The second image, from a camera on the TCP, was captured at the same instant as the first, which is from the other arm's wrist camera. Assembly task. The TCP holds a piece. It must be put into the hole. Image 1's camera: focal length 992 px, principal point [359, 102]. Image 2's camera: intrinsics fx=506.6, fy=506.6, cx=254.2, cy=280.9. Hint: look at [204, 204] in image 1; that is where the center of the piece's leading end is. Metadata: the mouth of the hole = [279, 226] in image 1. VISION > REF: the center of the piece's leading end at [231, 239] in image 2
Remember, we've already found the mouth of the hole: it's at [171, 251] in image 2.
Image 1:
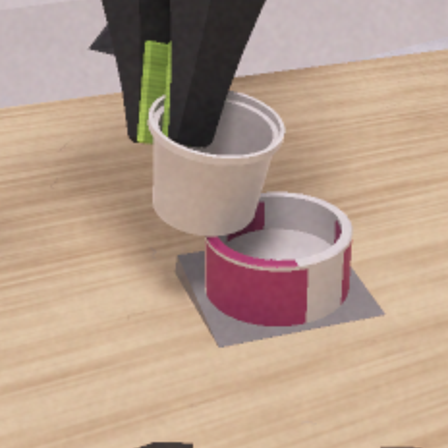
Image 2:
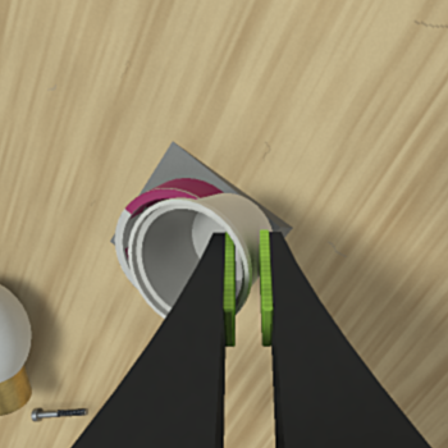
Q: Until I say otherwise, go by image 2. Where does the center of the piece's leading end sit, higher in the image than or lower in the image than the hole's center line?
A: Higher
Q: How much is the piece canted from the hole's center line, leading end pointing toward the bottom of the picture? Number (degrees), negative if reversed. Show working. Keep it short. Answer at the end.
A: Leading end at [231, 239]
20 mm back along its center line: [195, 261]
If it were straight, that would be at [208, 263]
The difference has a component of 0.3 px toward the top of the picture
At about 3.86 px/mm, that's 0.3 / 3.86 = 0.1 mm
Its back end leans asin(0.1 / 20) = 0° that way
Answer: 0
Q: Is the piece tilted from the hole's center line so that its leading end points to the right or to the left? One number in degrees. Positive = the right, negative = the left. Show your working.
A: Leading end at [231, 239]
20 mm back along its center line: [195, 261]
If it were straight, that would be at [208, 263]
The difference has a component of 13.7 px to the left
At about 3.93 px/mm, that's 13.7 / 3.93 = 3.5 mm
Its back end leans asin(3.5 / 20) = 10° that way, so its leading end points to the right
Answer: 10
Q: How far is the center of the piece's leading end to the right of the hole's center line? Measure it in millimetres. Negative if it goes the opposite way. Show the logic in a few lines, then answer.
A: Leading end at [231, 239], hole at [171, 251]
Gap along the axis ≈ 2.4 mm
Pushed straight in, it lands at [233, 236]
Its miss has a component of 62.7 px to the right
Scale that way ≈ 3.31 px/mm
Offset = 62.7 / 3.31 = 18.9 mm
Answer: 18.9
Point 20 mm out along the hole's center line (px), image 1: [281, 154]
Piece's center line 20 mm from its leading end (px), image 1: [215, 137]
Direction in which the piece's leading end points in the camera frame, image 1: [-0.20, 0.86, 0.46]
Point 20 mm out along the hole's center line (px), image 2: [142, 275]
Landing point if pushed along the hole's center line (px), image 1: [204, 213]
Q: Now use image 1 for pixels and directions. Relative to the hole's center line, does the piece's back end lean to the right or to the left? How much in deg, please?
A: Right, 8°
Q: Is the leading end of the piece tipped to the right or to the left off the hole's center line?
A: Left
